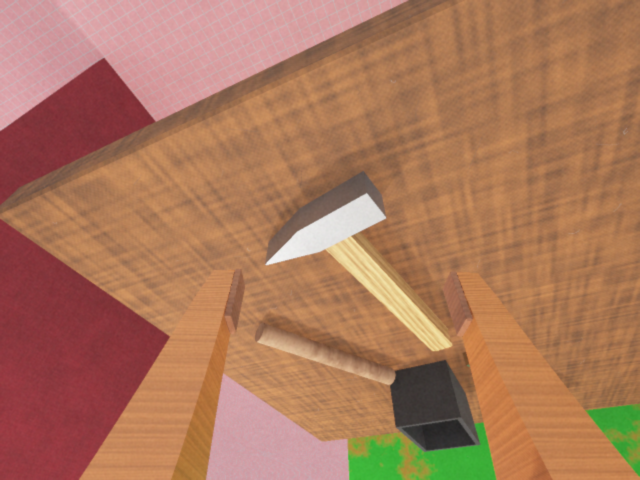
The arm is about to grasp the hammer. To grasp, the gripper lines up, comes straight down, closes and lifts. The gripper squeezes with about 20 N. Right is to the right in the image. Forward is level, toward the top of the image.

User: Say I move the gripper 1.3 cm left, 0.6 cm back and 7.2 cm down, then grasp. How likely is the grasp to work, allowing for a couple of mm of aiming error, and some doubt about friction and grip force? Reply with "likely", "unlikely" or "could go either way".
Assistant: unlikely
